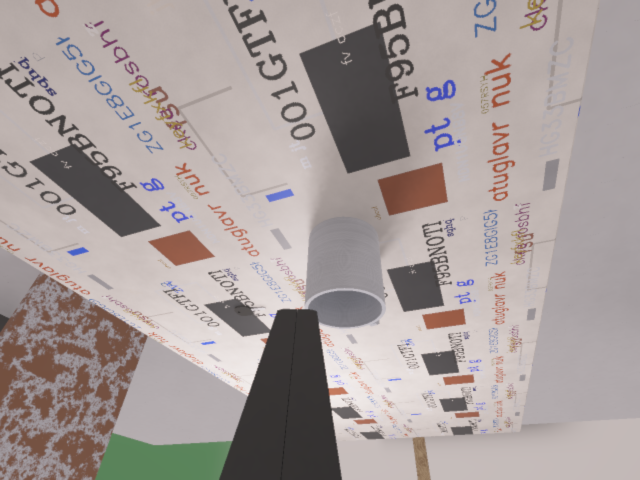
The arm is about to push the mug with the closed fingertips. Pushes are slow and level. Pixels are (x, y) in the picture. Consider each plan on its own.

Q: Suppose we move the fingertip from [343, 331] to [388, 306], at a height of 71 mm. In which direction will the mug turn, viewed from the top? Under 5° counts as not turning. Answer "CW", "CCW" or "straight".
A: CCW

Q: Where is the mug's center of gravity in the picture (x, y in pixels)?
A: [346, 270]

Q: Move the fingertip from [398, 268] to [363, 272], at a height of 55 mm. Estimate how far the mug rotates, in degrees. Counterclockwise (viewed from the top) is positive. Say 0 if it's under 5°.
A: 12

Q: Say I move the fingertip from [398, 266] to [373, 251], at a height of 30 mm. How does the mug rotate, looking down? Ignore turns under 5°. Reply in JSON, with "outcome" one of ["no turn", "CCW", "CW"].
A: {"outcome": "CCW"}
